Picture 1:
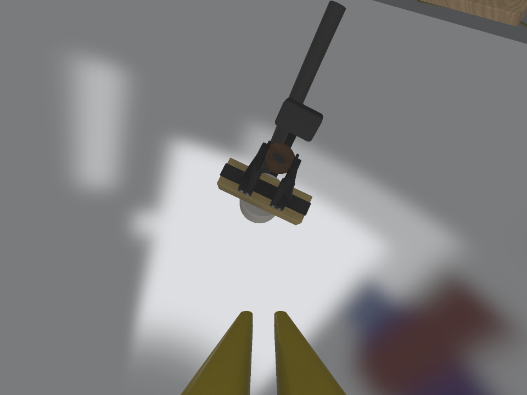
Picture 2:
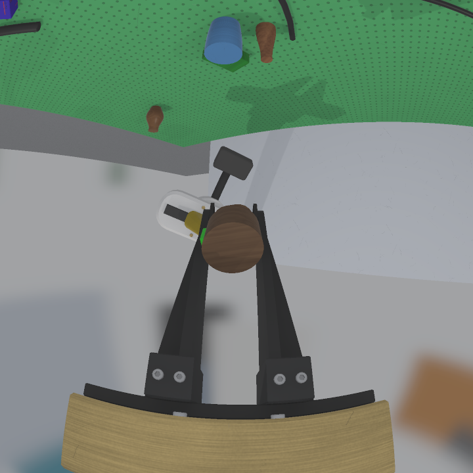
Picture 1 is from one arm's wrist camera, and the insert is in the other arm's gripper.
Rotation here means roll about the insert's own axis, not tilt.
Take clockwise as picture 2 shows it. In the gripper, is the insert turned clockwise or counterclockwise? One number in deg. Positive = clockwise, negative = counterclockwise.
-10.6
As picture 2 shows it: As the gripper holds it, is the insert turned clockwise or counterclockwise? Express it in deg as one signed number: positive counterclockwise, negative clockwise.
10.6
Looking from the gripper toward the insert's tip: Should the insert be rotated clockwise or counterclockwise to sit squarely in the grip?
Clockwise
